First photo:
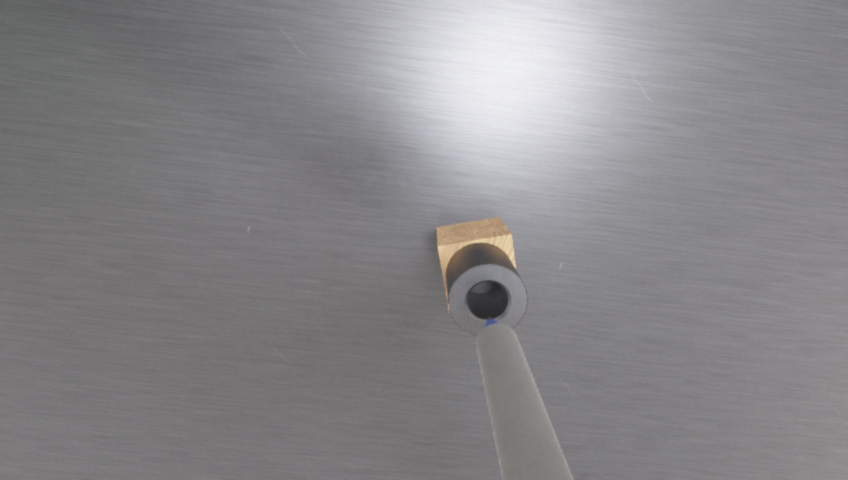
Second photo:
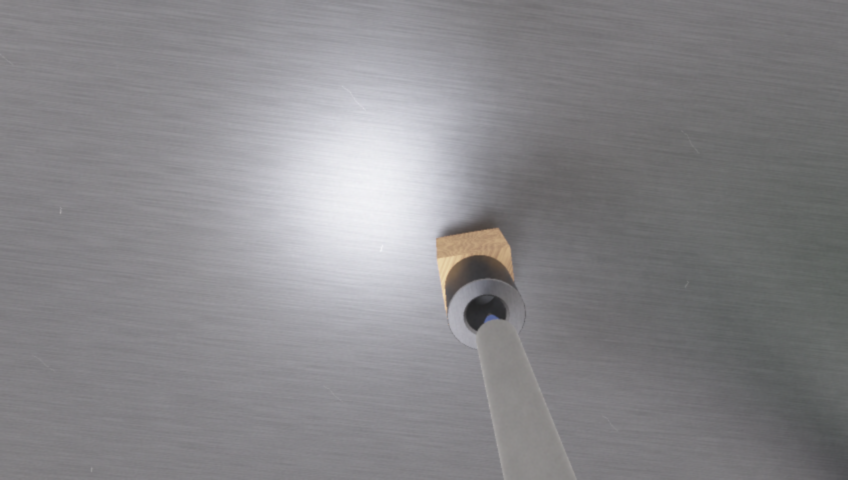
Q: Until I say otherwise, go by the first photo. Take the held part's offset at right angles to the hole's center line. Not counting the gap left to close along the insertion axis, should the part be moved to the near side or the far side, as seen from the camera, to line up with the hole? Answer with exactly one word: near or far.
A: near
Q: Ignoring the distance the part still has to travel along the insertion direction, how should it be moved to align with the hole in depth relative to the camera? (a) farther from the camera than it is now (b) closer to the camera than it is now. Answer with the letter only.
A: b
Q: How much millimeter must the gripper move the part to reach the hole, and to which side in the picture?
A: 1.4 mm to the right
